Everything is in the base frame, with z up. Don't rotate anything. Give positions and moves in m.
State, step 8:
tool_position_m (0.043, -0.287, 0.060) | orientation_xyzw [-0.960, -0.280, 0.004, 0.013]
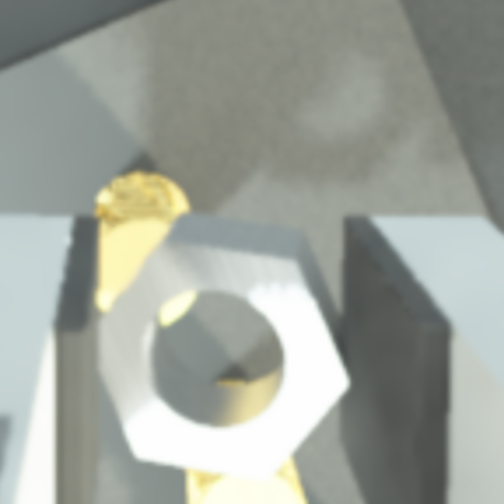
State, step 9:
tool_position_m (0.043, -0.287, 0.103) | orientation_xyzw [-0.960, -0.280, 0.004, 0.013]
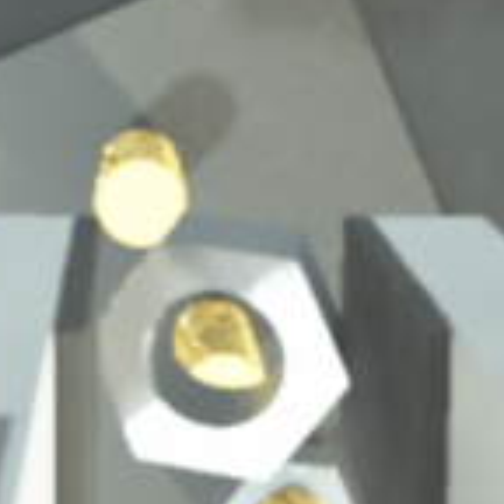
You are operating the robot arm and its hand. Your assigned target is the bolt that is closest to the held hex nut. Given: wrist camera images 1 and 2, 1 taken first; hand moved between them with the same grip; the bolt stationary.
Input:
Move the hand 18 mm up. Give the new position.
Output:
(0.043, -0.287, 0.121)

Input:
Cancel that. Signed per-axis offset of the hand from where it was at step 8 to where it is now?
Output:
(0.000, 0.000, 0.043)
